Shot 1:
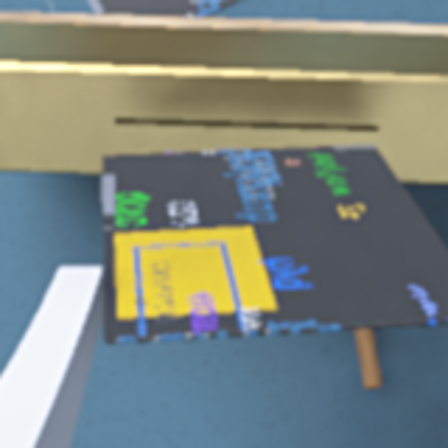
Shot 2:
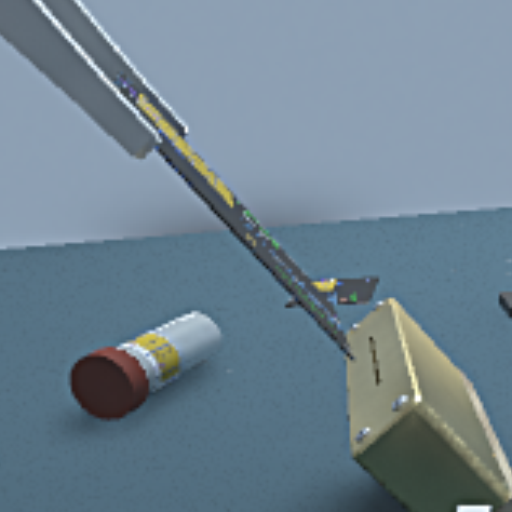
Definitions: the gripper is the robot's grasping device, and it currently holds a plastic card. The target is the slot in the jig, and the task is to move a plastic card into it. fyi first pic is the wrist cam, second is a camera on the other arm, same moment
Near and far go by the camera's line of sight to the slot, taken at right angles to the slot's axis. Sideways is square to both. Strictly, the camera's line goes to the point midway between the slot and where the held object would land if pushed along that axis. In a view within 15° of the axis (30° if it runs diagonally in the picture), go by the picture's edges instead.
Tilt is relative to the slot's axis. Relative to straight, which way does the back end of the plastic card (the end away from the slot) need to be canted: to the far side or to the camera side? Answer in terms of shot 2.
Far side
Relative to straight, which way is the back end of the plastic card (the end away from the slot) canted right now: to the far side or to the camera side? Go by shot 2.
Camera side
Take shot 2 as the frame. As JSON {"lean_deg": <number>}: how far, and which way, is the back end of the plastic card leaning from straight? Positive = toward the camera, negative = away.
{"lean_deg": 8}
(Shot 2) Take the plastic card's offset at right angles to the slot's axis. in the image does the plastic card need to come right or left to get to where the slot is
right
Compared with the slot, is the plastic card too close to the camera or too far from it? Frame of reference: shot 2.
Too far
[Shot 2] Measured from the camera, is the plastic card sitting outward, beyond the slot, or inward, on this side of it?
Outward
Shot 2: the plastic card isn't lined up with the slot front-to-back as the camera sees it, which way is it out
back, away from the camera
